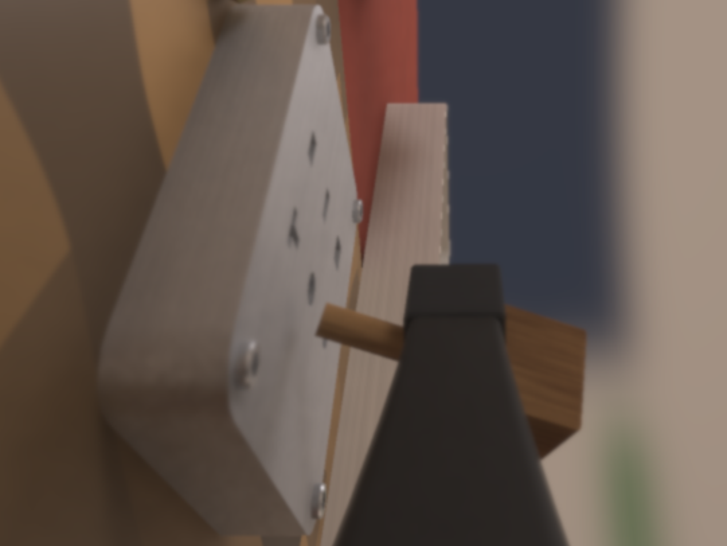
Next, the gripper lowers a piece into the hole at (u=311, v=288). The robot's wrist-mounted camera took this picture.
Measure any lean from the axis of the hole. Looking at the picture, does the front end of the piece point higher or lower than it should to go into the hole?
higher
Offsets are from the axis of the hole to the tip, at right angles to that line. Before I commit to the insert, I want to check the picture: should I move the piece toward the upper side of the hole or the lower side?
Move it toward the upper side in the picture.
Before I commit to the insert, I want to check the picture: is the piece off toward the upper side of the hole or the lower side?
It's off toward the lower side in the picture.
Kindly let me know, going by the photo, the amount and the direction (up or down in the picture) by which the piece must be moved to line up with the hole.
Up, 5 mm
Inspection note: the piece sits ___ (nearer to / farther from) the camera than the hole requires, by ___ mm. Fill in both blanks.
Nearer to, 8 mm
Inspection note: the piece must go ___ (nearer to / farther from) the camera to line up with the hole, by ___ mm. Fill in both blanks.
Farther from, 8 mm
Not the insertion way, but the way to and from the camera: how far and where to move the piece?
8 mm farther from the camera
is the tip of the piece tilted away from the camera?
no
